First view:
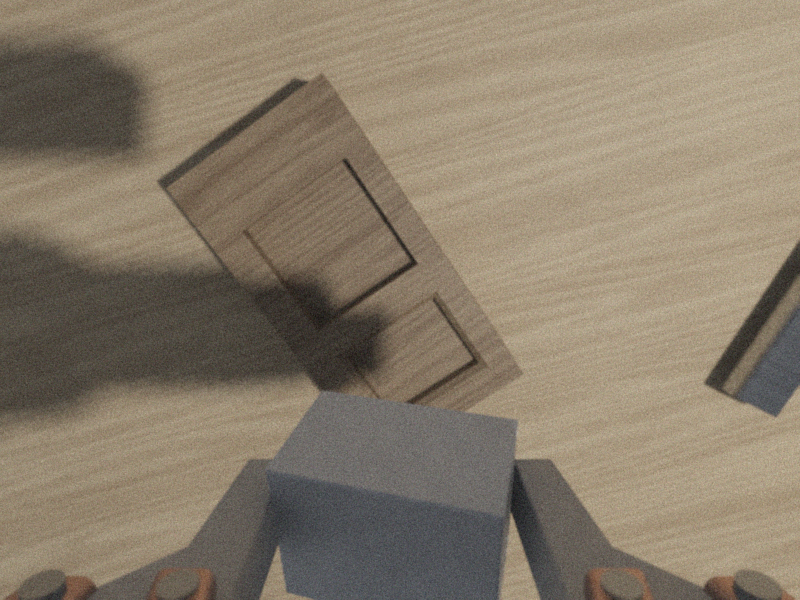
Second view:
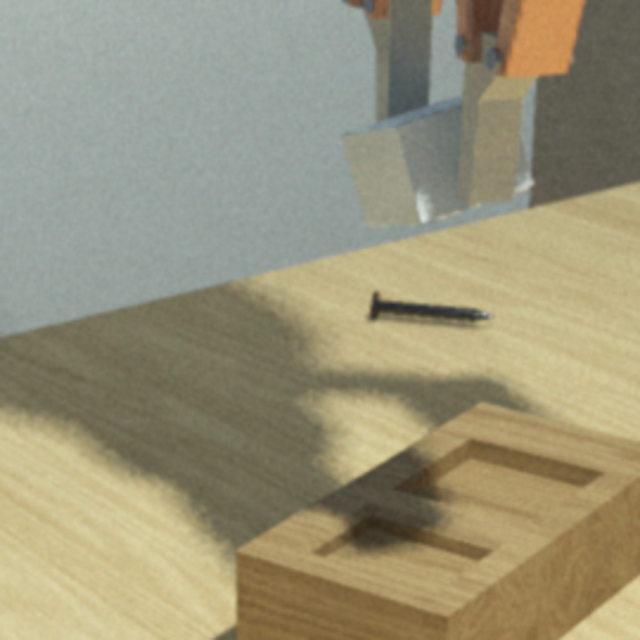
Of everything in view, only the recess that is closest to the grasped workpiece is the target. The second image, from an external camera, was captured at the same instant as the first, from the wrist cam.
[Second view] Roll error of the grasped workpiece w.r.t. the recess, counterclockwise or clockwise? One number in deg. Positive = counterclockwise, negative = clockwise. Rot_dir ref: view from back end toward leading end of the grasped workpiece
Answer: -34
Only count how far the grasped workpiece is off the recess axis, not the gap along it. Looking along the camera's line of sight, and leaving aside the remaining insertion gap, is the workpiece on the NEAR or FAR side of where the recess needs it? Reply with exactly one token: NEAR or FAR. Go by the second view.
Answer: FAR
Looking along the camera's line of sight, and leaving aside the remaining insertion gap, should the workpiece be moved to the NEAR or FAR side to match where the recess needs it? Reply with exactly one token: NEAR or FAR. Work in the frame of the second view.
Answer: NEAR
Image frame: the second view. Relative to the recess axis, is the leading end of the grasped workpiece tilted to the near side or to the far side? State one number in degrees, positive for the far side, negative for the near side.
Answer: -11
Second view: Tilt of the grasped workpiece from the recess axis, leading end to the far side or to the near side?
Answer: near side
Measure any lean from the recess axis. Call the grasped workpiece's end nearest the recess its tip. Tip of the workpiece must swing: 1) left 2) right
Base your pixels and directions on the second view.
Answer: 1
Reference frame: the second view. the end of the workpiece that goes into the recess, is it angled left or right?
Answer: right
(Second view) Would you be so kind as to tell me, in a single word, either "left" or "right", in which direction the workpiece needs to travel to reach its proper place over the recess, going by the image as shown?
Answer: left
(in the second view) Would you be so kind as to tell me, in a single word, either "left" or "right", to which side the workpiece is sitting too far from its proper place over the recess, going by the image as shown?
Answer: right
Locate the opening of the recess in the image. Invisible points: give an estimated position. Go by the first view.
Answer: (412, 361)
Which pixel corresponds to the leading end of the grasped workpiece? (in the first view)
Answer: (416, 463)
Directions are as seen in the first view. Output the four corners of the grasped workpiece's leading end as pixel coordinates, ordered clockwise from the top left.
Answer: (322, 389), (518, 418), (509, 535), (334, 499)
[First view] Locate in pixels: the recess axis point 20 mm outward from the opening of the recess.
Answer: (414, 384)
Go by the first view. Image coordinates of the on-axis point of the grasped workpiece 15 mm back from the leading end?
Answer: (393, 525)
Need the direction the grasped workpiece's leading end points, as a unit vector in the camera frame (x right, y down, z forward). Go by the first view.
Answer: [0.28, -0.41, 0.87]
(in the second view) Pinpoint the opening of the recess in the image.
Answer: (401, 545)
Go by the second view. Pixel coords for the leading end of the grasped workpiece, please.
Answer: (447, 207)
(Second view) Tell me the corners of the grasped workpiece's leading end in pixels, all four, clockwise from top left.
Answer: (366, 227), (470, 191), (534, 186), (422, 224)
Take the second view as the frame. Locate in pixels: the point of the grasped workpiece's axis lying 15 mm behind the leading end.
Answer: (430, 142)
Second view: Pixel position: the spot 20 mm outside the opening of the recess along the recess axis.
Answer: (403, 469)
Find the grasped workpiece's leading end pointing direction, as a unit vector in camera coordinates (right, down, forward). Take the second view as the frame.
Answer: [0.30, 0.92, 0.26]
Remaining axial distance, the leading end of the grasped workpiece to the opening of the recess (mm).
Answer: 82.0 mm
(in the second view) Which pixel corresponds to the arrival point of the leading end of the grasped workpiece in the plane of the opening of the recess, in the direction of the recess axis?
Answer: (435, 535)
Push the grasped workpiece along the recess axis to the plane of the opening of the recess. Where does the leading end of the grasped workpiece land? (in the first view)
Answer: (406, 332)
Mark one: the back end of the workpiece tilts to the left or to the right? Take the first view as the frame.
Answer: left
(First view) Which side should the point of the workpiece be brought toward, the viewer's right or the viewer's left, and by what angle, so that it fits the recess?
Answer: The viewer's left, 18°
